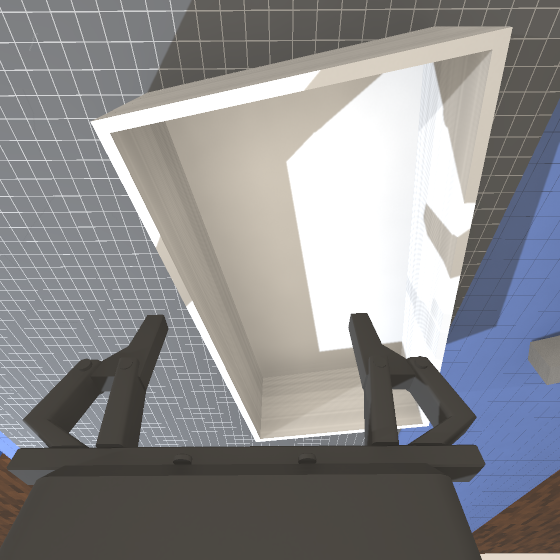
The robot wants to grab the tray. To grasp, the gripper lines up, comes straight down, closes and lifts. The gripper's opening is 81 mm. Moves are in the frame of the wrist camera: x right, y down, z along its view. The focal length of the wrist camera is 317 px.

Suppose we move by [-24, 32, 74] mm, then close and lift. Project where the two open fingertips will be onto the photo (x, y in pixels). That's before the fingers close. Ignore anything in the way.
[170, 355] and [289, 354]

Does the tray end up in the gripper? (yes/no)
yes
